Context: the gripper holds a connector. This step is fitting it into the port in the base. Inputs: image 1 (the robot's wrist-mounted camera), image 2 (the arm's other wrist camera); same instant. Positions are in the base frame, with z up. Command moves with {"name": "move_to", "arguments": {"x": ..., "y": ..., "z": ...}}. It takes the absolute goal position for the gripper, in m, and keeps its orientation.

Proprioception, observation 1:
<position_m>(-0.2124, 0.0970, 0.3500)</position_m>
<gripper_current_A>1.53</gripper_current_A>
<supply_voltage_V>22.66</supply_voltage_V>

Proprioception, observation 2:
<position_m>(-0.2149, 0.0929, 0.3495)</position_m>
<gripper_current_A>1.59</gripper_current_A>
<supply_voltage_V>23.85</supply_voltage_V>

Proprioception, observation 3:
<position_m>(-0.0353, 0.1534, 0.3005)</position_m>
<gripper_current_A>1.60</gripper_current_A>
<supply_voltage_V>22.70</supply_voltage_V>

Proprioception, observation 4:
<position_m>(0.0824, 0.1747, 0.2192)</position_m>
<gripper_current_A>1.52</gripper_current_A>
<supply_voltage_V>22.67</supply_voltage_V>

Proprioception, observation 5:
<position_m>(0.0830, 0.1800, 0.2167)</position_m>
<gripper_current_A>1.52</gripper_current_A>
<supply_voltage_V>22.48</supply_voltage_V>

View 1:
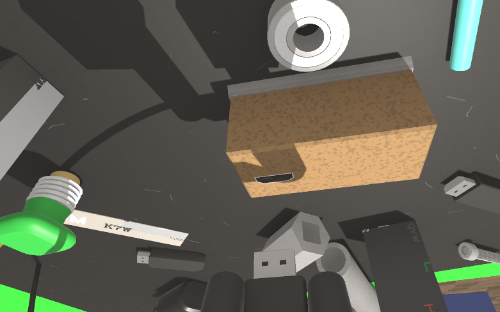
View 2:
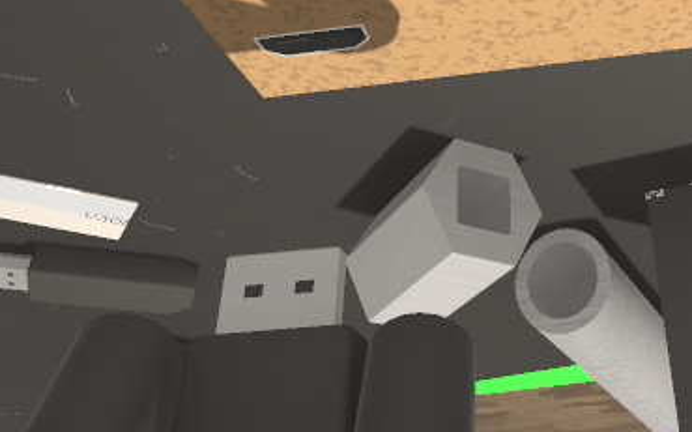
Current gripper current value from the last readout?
1.52 A

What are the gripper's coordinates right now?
(0.0830, 0.1800, 0.2167)
